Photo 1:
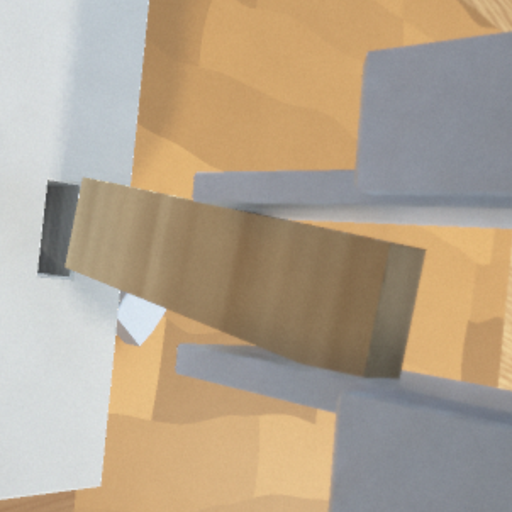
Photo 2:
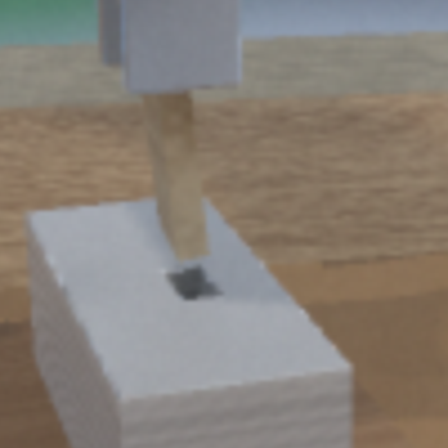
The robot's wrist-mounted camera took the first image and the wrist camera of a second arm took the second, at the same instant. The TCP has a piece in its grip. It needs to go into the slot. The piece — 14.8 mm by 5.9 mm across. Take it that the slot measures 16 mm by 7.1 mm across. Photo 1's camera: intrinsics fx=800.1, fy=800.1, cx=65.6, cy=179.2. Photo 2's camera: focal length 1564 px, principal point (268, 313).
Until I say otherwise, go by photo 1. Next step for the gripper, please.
Tilt the piece's back end 8 degrees up in the image and 7 degrees away from the camera, pivoting on its leading end. Shift the piece 1.1 mm down in the image and 0.7 mm away from the camera. Then push it straight in.

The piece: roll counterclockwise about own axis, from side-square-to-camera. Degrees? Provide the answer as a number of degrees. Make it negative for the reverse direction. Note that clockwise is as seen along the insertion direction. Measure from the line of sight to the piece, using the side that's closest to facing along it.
7
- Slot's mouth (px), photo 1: (60, 229)
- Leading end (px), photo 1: (88, 224)
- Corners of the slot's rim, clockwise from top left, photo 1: (49, 179), (81, 185), (71, 277), (39, 274)
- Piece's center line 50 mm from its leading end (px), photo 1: (333, 299)
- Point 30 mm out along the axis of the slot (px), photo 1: (192, 238)
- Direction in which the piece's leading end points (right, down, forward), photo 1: [-0.51, -0.12, 0.85]
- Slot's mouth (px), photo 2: (190, 282)
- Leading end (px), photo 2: (184, 240)
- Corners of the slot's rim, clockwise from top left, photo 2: (162, 269), (198, 265), (220, 295), (183, 299)
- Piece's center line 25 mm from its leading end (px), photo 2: (168, 118)
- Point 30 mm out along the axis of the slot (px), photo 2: (185, 127)
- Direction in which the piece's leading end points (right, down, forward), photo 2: [0.08, 0.84, 0.53]
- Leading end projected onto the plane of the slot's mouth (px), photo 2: (185, 280)
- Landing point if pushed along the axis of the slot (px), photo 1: (57, 222)

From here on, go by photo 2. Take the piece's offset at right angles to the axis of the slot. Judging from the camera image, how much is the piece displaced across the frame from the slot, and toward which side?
1.0 mm toward the left

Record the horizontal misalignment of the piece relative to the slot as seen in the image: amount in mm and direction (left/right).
1.0 mm left

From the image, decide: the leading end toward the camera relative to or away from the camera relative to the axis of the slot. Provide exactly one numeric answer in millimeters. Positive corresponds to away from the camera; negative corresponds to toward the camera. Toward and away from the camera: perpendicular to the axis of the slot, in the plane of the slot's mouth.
0.8

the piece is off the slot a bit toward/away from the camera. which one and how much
away, 0.8 mm
